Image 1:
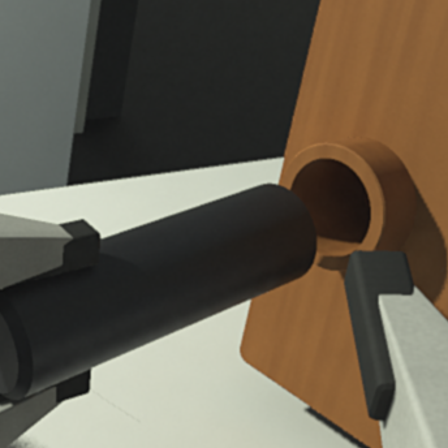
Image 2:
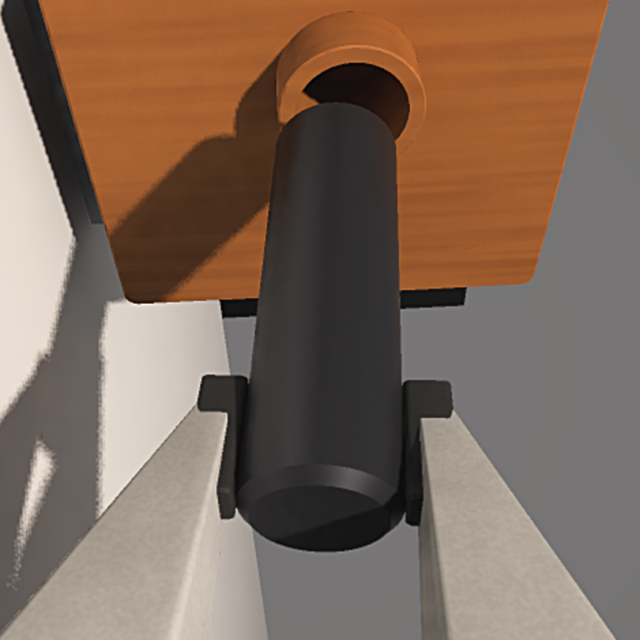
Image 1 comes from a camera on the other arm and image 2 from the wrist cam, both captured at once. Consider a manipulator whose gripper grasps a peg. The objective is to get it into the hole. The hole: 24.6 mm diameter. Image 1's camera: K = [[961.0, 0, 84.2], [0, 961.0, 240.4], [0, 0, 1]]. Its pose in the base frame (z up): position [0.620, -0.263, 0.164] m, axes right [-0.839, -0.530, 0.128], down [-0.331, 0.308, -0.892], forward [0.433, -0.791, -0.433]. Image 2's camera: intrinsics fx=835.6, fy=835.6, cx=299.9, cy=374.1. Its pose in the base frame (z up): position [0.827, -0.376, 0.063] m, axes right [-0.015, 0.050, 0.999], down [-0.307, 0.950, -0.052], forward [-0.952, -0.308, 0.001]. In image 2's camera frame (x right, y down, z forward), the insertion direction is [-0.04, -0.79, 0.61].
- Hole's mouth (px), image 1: (328, 207)
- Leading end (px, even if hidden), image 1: (282, 230)
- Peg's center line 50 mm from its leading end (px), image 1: (122, 291)
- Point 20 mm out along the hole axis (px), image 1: (274, 221)
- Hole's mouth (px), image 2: (352, 114)
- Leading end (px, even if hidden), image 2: (336, 148)
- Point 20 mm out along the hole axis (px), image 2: (360, 175)
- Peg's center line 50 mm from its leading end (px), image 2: (327, 338)
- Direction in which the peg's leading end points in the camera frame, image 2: [0.05, -0.79, 0.60]
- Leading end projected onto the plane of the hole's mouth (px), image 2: (331, 107)
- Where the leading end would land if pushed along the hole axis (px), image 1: (318, 220)
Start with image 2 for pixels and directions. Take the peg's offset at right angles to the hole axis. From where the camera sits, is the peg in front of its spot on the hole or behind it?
in front
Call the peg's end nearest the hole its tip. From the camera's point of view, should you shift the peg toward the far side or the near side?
The far side
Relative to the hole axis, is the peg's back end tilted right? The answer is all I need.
No
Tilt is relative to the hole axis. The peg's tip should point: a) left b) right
a
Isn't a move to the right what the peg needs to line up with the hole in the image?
Yes
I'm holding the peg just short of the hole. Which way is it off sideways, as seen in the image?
Left.
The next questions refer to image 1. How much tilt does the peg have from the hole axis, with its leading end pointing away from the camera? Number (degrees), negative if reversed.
-3
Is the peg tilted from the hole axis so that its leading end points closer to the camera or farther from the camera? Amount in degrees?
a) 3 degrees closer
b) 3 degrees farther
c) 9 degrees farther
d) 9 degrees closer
a
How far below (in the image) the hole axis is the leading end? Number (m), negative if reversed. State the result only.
0.0025
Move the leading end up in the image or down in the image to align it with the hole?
Up
